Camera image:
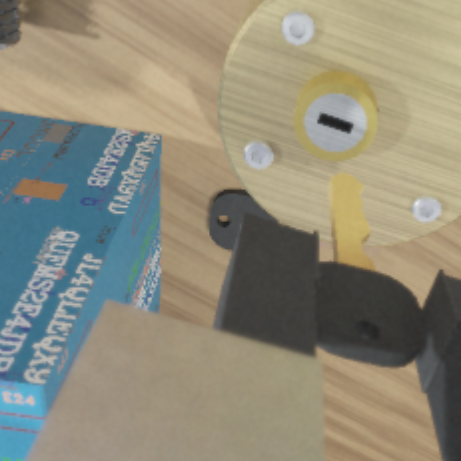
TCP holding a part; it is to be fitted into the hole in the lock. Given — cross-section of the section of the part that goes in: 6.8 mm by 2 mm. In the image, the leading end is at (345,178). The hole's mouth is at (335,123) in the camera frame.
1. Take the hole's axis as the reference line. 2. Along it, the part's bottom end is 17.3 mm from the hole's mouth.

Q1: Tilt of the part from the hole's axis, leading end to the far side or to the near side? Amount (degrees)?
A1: near side, 1°

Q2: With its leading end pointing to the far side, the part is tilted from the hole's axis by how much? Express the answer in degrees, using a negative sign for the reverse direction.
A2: -1

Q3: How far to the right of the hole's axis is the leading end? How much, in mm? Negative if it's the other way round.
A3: 3

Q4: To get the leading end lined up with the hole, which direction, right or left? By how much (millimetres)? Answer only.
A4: left, 3 mm

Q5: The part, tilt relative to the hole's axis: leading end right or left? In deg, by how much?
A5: left, 5°

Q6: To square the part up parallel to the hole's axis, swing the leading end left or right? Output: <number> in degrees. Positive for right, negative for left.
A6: 5

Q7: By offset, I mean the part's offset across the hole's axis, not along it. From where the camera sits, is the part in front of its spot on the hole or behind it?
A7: behind

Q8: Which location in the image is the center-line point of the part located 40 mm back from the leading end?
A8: (361,312)

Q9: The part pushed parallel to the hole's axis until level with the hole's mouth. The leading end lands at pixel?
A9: (347,137)

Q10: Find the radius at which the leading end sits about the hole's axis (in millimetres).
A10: 4 mm
